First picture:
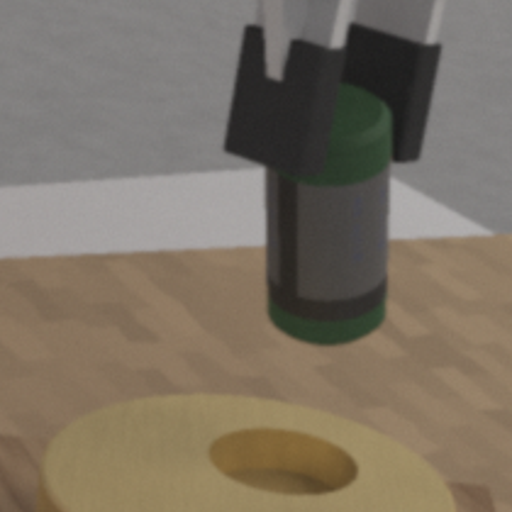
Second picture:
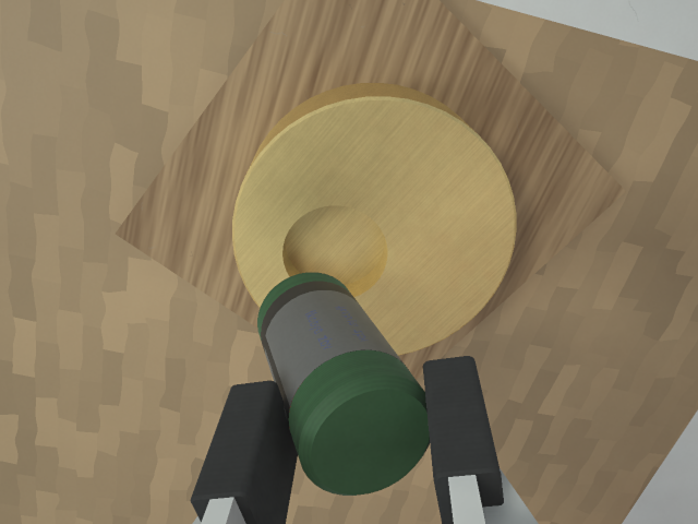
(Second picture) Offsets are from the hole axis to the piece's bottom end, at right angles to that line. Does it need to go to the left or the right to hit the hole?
right
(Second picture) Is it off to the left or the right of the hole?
left
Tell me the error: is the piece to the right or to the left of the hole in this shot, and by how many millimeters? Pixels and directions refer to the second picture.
To the left, 8.8 millimeters
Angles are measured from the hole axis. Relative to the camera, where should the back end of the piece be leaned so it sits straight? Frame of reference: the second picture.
Away from the camera
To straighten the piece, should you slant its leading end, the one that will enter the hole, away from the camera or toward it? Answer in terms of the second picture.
toward
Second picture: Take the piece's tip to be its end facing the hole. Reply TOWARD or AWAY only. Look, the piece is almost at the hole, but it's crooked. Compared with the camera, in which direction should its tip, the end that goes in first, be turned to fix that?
TOWARD
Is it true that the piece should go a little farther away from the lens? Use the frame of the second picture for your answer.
No
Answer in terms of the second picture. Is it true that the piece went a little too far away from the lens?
Yes
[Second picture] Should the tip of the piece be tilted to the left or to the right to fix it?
The tip should be tilted to the right.
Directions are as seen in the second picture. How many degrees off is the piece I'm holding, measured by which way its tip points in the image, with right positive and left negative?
-15°
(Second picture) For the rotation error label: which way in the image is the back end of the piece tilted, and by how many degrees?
Right, 15°
